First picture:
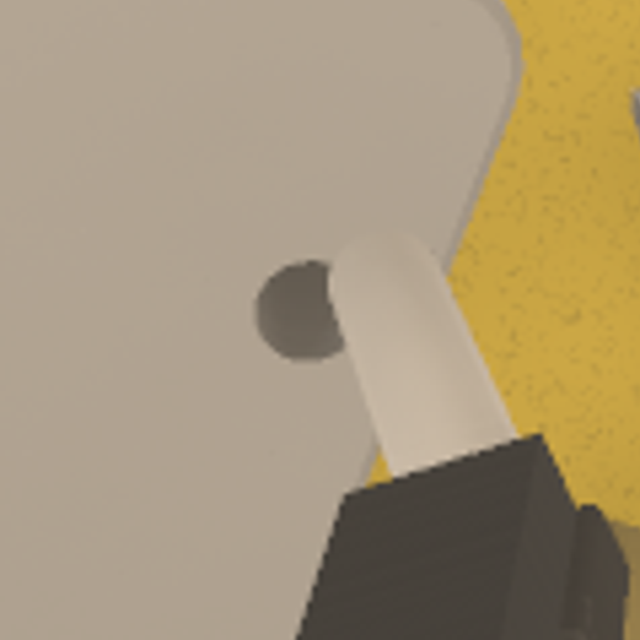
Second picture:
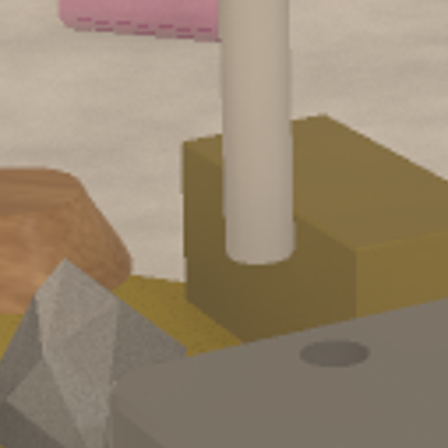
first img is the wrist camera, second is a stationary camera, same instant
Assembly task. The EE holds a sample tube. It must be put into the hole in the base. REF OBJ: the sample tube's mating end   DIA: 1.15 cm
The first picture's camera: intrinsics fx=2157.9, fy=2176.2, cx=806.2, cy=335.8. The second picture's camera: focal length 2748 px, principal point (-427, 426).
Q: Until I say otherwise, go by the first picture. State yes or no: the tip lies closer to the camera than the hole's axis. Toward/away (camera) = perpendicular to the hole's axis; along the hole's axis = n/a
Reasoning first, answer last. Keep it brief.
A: The first picture: tip at (383, 278), hole at (310, 311)
The second picture: tip at (260, 254), hole at (334, 353)
Let g be the gap along the axis, d the offset away from the first picture's camera, and s the offset to the right in the first picture
s ≈ 8.4 mm
In the first picture it looks -1.6 mm out along the axis: 0.41 g + 0.91 d - 0.04 s = -1.6
In the second picture it looks 17.3 mm out along the axis: 0.92 g + 0.35 d + 0.17 s = 17.3
Solving: g = 21.5 mm, d = -11.1 mm
So: Yes
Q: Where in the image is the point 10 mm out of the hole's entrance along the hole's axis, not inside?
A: (319, 348)
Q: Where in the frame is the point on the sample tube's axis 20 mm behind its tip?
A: (417, 363)
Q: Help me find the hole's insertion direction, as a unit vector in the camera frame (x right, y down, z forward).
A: [-0.30, -0.41, 0.86]
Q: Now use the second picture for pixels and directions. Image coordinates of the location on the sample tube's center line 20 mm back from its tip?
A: (257, 143)
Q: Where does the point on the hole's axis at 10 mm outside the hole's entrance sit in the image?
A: (334, 301)
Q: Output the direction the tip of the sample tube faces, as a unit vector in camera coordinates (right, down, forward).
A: [0.11, 0.93, 0.36]
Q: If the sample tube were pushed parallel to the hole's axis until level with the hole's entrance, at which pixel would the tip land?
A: (261, 368)
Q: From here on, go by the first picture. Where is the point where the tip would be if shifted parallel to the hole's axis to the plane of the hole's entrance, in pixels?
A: (358, 203)
